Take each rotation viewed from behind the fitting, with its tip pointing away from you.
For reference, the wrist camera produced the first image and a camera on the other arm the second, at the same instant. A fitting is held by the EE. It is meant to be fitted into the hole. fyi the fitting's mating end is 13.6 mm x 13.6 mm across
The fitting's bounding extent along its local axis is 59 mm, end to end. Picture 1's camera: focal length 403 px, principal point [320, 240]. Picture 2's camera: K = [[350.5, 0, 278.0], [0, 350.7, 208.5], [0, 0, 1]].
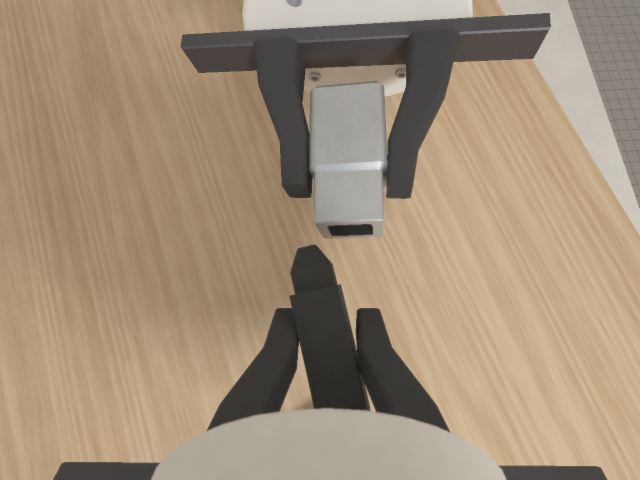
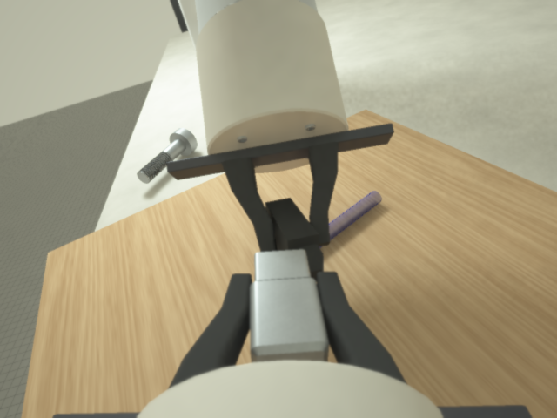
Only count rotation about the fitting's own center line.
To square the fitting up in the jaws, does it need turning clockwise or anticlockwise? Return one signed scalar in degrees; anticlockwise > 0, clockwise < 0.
-5
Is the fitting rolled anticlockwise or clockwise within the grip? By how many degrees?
Anticlockwise, 5 degrees
